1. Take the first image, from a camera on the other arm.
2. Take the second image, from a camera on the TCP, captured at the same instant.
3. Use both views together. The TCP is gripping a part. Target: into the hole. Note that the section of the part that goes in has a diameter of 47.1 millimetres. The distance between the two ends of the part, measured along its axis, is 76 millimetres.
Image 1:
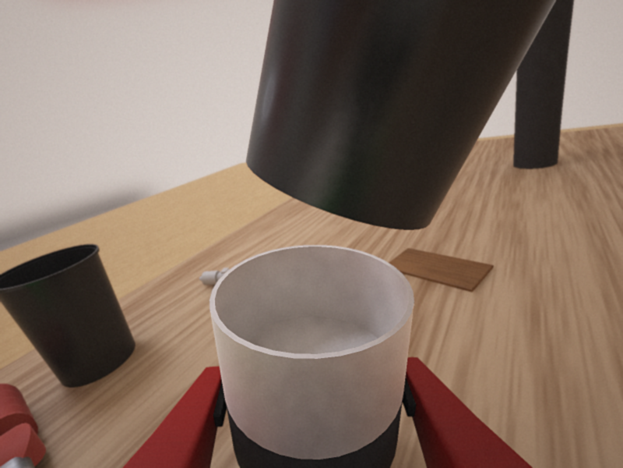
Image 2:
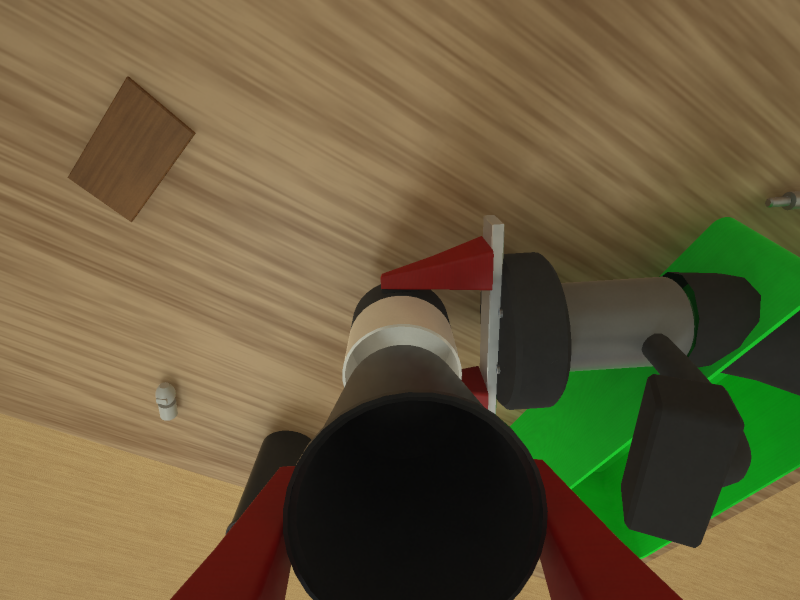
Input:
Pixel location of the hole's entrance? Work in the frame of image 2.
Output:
(402, 377)
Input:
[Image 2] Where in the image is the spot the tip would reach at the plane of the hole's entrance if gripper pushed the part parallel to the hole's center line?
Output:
(401, 363)
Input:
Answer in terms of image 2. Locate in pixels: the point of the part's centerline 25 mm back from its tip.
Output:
(405, 428)
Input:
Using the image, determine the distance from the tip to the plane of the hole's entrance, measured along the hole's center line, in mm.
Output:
29.1
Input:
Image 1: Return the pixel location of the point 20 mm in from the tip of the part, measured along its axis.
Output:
(368, 102)
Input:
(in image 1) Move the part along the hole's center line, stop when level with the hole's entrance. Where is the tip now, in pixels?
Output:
(338, 285)
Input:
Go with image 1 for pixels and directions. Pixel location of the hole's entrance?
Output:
(311, 286)
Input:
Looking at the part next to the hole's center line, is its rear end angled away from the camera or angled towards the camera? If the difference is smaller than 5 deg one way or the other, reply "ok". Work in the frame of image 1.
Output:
ok
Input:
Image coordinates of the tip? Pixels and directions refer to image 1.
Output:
(339, 184)
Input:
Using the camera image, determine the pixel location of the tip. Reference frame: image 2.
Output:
(402, 403)
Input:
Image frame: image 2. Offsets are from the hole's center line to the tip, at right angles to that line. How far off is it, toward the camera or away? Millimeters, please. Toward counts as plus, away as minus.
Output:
+7.6 mm
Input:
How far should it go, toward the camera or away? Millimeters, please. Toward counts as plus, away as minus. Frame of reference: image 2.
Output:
-7.6 mm
